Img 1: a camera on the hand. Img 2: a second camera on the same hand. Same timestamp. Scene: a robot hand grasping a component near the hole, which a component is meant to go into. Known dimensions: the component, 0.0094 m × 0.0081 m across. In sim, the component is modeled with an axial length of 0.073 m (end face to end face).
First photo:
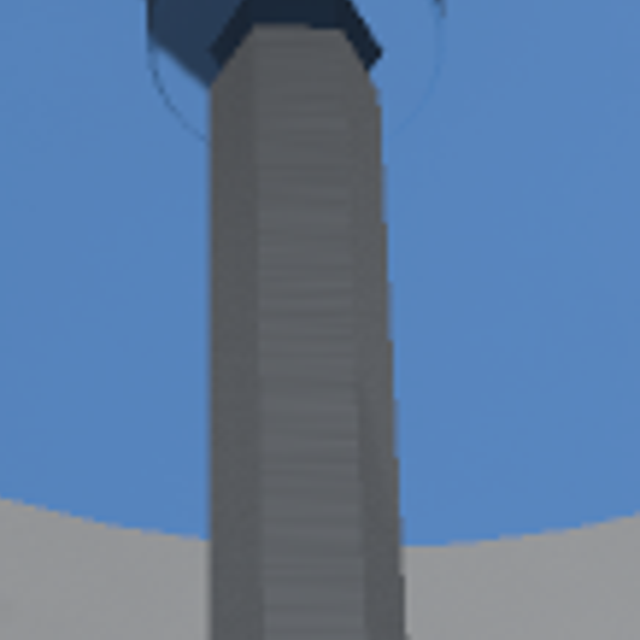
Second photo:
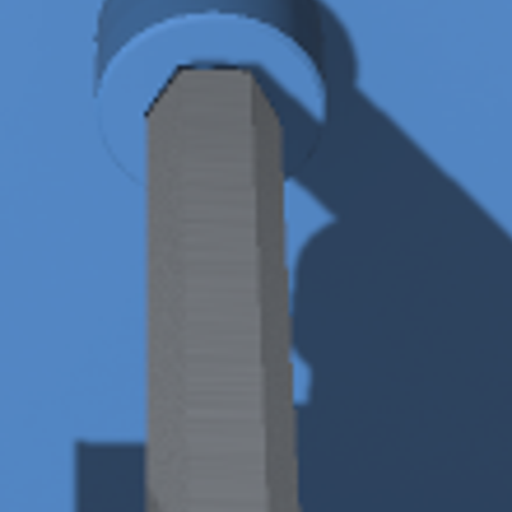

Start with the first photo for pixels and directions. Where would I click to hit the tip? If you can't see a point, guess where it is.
(294, 83)

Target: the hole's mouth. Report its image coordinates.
(296, 51)

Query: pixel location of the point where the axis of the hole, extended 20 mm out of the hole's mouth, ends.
(302, 295)

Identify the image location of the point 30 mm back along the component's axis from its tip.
(304, 467)

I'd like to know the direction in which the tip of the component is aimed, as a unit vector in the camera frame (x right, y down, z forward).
[-0.03, -0.82, 0.57]

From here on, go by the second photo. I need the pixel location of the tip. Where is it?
(213, 113)

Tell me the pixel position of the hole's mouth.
(211, 115)

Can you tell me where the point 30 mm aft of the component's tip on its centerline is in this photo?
(220, 417)

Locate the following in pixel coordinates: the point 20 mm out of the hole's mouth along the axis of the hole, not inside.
(216, 308)

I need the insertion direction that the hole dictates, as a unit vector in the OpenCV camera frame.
[-0.03, -0.82, 0.57]

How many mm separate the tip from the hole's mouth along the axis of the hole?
1.3 mm

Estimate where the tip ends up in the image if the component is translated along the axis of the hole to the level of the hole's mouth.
(213, 102)

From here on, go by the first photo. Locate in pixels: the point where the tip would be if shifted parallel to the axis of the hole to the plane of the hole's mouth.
(294, 69)

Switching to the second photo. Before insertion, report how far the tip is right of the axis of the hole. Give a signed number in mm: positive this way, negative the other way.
0.1

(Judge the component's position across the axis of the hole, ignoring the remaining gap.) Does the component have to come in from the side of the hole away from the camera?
No

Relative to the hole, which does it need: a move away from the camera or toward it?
away

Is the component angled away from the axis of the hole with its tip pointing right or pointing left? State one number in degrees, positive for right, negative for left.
0
